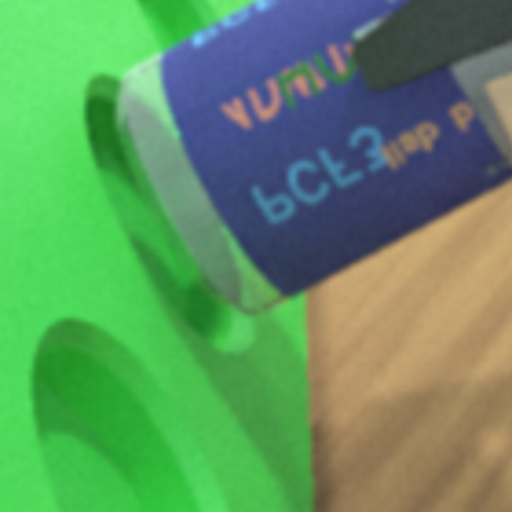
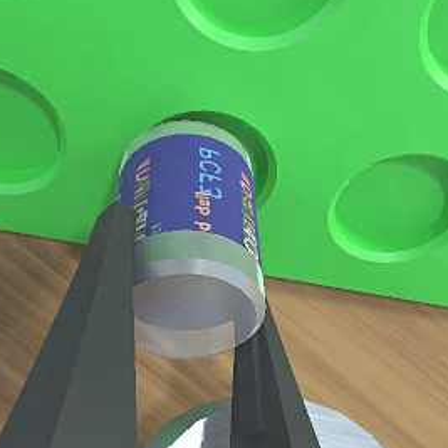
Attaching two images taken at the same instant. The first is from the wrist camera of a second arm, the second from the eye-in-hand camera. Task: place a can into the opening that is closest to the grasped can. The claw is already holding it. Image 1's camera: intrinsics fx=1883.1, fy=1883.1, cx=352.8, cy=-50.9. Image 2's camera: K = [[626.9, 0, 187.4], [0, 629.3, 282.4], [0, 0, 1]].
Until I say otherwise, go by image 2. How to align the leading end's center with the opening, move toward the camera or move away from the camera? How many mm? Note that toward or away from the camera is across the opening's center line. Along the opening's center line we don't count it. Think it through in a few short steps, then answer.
Image 2: leading end at [186, 170], opening at [203, 175]
Image 1: leading end at [180, 200], opening at [171, 210]
Let g be the gap along the axis, d the offset away from image 2's camera, and s the offset to the right in image 2
s ≈ -4.3 mm
In image 2 it looks -0.9 mm out along the axis: 0.61 g + 0.79 d + 0.02 s = -0.9
In image 1 it looks 1.4 mm out along the axis: 0.95 g + 0.17 d + 0.25 s = 1.4
Solving: g = 3.2 mm, d = -3.5 mm
=> Away, 3.5 mm
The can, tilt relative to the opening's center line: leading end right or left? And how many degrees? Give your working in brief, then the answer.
Leading end at [186, 170]
30 mm back along its center line: [185, 260]
If it were straight, that would be at [179, 257]
The difference has a component of 6.4 px right
At about 4.64 px/mm, that's 6.4 / 4.64 = 1.4 mm
Its rear end leans asin(1.4 / 30) = 3° that way, so its leading end points left
=> Left, 3 deg
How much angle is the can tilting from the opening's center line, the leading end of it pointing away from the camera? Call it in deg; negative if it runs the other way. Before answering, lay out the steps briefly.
If it were straight, the can would be seen about 37° from end-on
It's seen about 40° from end-on
Its rear end leans 40 - 37 = 3° away from the camera, so its leading end points toward the camera
=> -3
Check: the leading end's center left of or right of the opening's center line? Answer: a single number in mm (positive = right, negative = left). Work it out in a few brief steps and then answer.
Leading end at [186, 170], opening at [203, 175]
Gap along the axis ≈ 3.3 mm
Pushed straight in, it lands at [186, 162]
Its miss has a component of 17.0 px left
Scale that way ≈ 3.95 px/mm
Offset = 17.0 / 3.95 = 4.3 mm
=> -4.3
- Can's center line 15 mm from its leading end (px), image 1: [291, 140]
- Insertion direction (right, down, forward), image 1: [-0.86, 0.49, 0.16]
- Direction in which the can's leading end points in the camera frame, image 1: [-0.87, 0.48, 0.10]
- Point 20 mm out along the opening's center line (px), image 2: [200, 228]
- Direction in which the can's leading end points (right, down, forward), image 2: [0.00, -0.76, 0.65]
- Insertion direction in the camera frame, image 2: [0.04, -0.74, 0.68]
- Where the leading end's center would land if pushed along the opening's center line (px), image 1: [156, 213]
